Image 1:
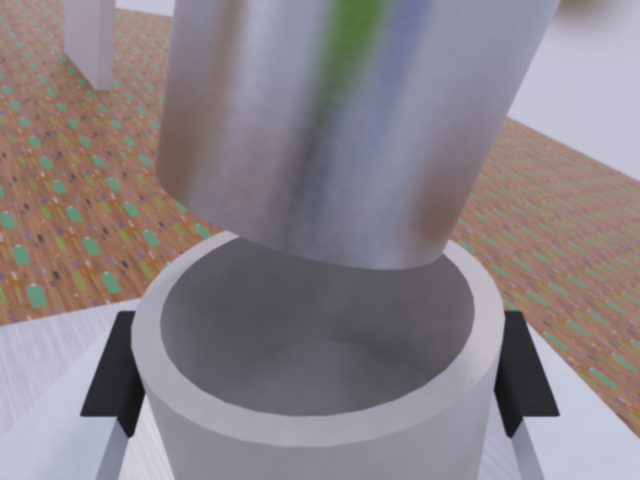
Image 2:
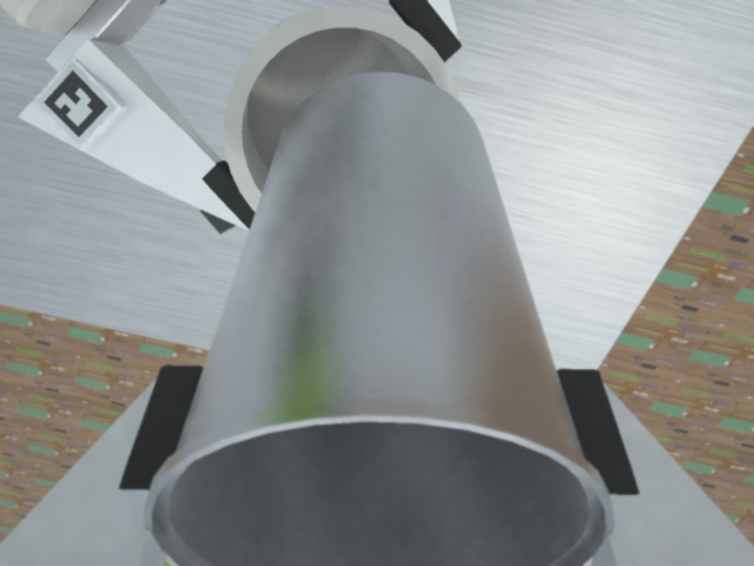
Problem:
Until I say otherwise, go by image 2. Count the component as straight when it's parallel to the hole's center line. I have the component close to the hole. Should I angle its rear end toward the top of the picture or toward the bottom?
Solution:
Top
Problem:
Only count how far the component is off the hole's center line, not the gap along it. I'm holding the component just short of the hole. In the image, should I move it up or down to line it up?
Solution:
up
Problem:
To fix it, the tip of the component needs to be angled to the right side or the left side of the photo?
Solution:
It needs to be angled to the left side.
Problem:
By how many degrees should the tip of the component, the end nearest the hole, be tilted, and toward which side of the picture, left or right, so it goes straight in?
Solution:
9° to the left
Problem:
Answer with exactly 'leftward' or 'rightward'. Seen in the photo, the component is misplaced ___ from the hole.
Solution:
rightward
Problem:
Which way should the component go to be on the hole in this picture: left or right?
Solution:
left
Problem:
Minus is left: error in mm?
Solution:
6.6 mm
